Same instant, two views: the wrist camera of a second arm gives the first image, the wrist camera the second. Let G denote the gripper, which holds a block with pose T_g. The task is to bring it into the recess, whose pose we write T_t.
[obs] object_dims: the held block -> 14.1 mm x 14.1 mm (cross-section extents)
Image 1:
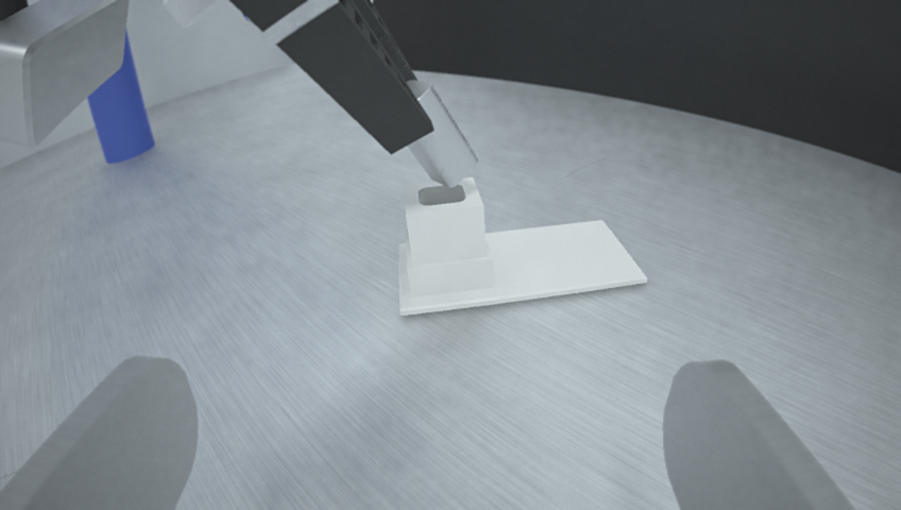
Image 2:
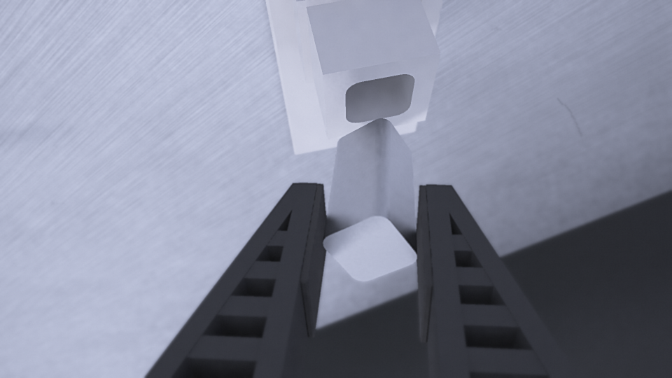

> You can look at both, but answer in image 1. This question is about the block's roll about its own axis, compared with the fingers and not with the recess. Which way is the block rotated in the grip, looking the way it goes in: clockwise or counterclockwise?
counterclockwise
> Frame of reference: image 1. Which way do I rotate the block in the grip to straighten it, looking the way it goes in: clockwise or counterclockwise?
clockwise
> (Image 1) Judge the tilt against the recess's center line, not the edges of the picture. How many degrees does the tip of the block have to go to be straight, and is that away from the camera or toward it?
18°, toward the camera
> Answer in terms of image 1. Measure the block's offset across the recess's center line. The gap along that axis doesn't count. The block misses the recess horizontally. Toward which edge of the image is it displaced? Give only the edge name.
right
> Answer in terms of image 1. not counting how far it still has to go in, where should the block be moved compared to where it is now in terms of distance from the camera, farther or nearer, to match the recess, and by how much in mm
farther, 3.0 mm
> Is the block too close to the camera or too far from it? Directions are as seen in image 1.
Too close
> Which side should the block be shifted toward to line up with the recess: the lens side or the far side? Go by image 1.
the far side
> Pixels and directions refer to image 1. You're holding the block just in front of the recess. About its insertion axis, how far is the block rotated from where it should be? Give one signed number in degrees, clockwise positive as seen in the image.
-32°
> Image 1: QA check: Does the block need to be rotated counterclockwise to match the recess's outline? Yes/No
No
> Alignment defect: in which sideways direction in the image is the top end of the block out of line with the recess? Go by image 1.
Left
